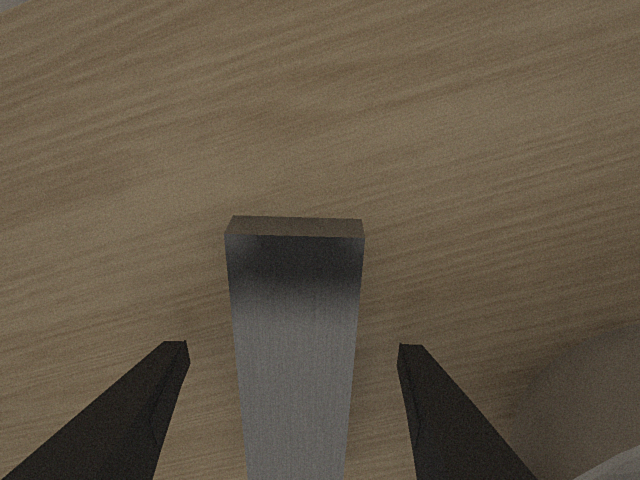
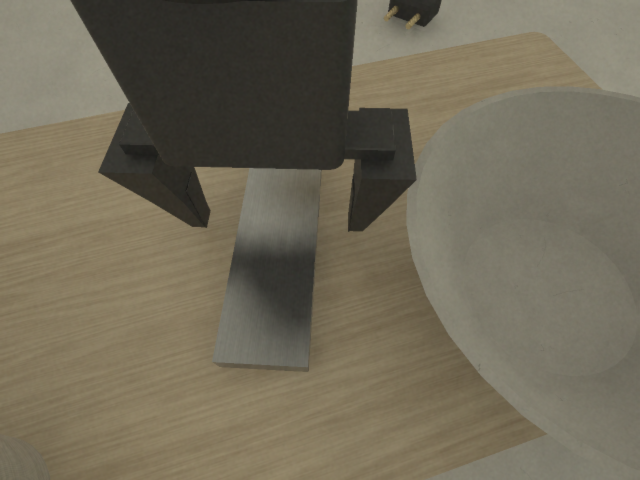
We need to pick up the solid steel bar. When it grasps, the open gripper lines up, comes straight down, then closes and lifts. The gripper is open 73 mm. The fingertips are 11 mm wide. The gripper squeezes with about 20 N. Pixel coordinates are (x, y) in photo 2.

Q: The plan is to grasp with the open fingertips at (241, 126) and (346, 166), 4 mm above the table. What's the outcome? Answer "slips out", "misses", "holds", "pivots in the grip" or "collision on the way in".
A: slips out
